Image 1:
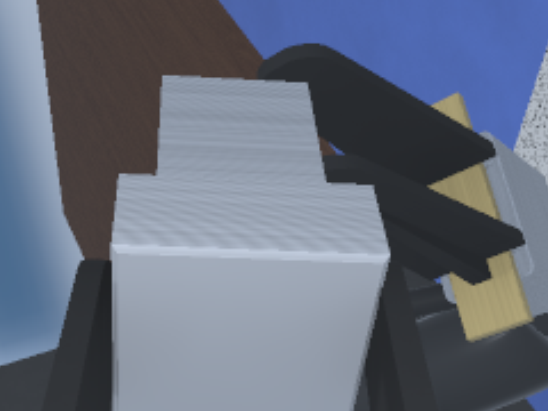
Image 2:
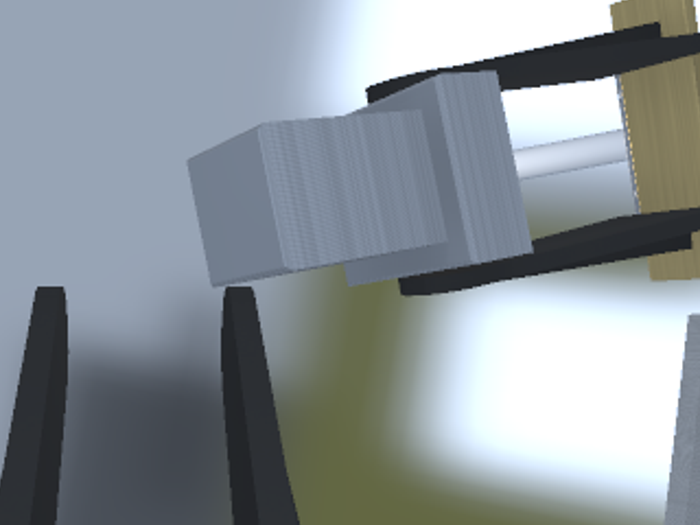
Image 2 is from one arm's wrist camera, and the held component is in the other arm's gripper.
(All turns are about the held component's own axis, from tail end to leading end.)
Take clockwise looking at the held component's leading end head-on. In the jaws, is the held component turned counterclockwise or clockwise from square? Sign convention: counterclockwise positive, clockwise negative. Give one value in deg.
5
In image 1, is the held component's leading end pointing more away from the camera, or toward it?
Away
